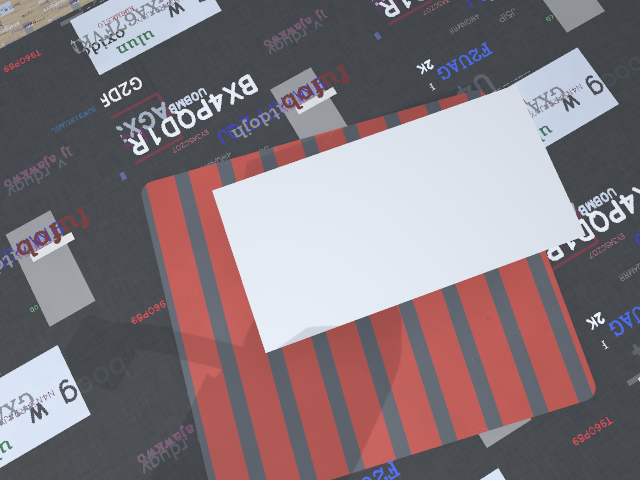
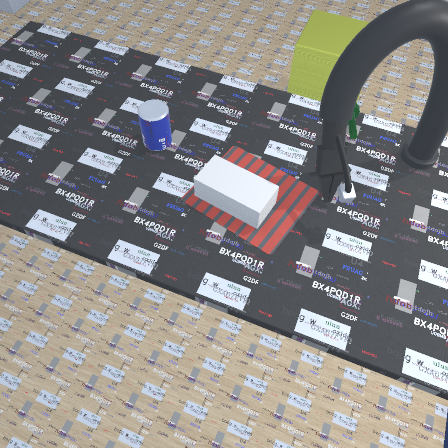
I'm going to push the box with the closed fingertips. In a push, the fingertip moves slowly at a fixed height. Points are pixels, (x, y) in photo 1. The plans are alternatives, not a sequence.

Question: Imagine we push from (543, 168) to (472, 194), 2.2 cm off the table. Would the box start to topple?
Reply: No.

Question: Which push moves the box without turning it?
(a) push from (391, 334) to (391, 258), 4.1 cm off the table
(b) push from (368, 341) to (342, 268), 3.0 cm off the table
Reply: (a)

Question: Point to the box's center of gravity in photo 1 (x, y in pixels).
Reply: (386, 223)

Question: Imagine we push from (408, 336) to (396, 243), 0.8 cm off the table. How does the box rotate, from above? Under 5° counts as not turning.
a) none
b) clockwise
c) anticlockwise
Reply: c

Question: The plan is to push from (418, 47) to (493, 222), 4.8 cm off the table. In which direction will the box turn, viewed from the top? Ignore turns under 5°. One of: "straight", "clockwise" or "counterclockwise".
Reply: clockwise
